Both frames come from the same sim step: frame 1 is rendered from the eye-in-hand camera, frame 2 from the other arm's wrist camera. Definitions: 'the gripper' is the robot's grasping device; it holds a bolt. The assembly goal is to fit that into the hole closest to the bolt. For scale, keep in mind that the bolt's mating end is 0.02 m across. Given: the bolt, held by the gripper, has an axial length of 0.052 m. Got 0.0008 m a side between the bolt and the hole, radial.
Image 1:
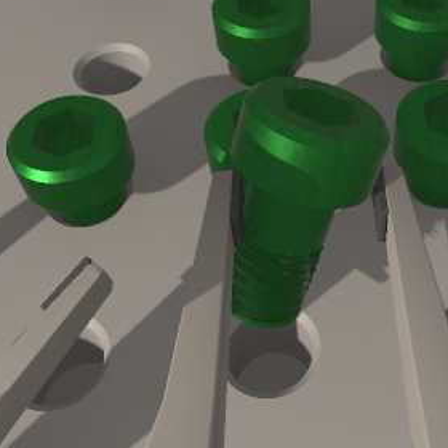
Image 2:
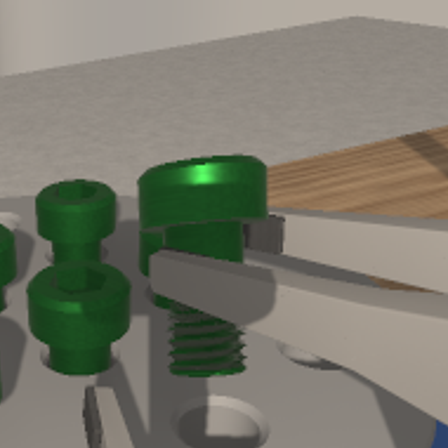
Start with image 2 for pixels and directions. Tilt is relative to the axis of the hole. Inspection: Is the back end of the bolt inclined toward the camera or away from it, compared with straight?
The back end is inclined 26° away from the camera.

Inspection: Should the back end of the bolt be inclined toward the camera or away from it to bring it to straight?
The back end should be inclined 26° toward the camera.

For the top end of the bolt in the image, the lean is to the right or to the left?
left

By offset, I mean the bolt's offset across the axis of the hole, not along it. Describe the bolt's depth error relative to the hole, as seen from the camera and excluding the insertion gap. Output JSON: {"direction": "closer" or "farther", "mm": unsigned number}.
{"direction": "farther", "mm": 1.3}

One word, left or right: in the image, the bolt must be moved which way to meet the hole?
right

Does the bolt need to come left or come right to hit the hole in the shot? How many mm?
Right, 4.5 mm
